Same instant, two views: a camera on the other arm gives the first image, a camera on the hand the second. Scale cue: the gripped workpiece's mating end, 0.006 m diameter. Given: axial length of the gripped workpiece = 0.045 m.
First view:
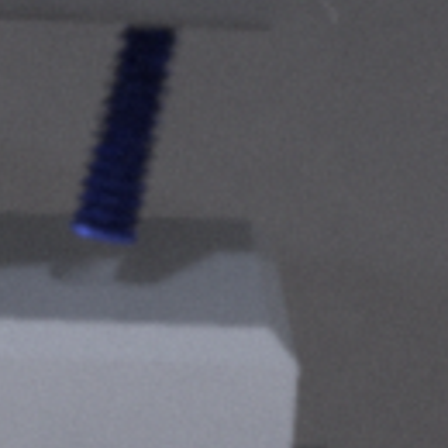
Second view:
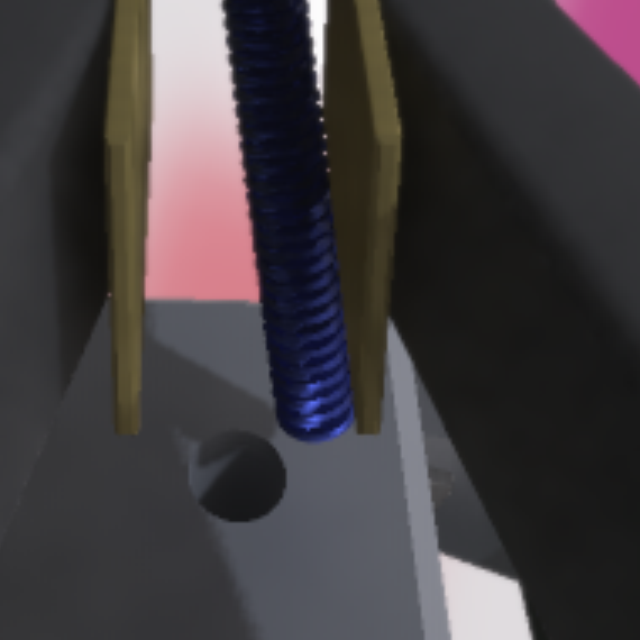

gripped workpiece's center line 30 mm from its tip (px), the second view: [269, 39]
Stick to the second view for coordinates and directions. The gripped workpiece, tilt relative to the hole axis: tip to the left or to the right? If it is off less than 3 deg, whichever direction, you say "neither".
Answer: right
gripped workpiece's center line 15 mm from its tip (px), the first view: [145, 55]
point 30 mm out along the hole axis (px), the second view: [262, 167]
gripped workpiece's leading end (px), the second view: [316, 414]
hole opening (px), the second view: [237, 474]
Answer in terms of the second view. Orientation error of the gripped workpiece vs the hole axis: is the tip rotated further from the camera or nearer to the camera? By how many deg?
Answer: nearer, 11 deg
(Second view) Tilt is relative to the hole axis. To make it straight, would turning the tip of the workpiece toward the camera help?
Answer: No
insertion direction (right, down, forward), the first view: [-0.02, 0.92, 0.39]
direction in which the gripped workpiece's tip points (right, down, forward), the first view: [-0.23, 0.94, 0.24]
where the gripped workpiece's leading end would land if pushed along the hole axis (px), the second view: [310, 461]
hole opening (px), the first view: [89, 272]
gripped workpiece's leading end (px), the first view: [102, 235]
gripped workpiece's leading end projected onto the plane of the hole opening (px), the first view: [101, 293]
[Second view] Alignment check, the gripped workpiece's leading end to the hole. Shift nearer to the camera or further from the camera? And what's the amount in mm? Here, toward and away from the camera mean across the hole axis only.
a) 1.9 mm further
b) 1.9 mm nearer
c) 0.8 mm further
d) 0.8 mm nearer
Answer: b
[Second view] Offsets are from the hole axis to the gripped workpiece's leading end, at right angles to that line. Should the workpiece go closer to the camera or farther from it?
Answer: Closer
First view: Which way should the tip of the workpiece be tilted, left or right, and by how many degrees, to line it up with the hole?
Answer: Right, 12 degrees
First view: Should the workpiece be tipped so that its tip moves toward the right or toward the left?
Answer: Its tip should move toward the right.
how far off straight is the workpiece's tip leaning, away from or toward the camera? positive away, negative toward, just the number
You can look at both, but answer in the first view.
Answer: -9°
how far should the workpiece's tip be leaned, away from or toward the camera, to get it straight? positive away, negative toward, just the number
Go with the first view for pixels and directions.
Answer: +9°
